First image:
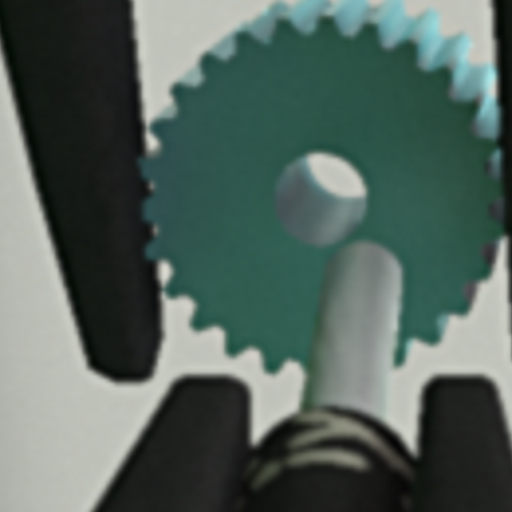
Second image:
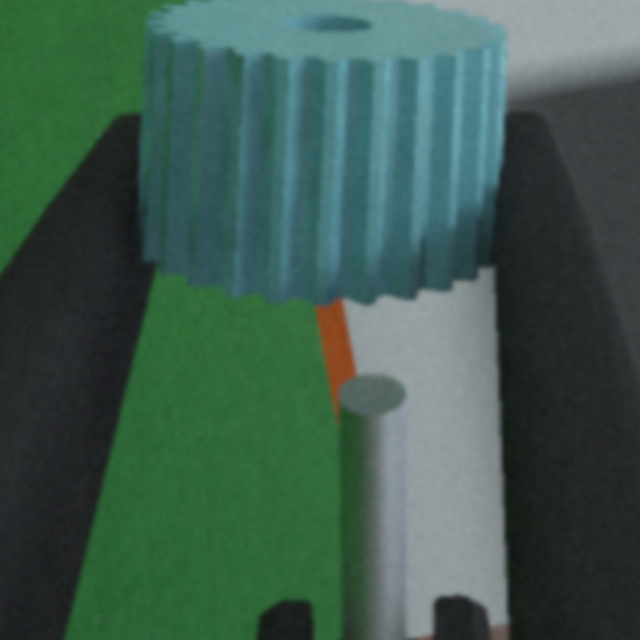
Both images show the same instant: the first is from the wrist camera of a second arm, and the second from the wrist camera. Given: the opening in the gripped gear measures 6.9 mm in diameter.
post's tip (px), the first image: [363, 277]
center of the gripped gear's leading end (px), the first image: [320, 199]
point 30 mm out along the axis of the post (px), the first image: [387, 112]
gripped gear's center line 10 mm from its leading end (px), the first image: [338, 172]
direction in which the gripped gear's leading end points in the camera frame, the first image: [-0.06, 0.09, -0.99]
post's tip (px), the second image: [372, 394]
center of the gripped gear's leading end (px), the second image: [318, 242]
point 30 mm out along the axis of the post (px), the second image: [368, 43]
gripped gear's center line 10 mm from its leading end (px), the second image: [323, 114]
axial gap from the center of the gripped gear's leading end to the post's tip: 13 mm
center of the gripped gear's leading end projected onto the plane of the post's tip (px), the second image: [320, 393]
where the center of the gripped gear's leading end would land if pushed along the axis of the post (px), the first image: [304, 280]
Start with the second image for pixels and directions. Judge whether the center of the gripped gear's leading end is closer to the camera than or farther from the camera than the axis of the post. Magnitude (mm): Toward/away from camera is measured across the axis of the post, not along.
0 mm
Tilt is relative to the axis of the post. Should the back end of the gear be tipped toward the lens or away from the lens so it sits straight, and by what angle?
Toward the lens, 12°
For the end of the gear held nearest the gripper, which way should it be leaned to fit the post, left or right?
left
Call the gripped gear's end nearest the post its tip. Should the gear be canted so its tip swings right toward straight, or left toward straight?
Right
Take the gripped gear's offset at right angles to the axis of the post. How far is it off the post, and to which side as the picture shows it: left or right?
4 mm to the left
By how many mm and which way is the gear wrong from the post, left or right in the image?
4 mm left
